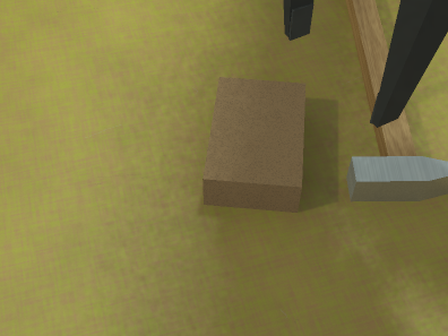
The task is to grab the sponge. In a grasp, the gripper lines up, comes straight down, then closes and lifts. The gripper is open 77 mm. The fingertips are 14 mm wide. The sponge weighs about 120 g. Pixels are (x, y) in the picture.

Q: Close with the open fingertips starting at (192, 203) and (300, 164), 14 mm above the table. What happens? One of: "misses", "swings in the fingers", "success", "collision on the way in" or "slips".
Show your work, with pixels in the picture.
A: Way in: a finger hits the sponge at (298, 144).
Answer: collision on the way in
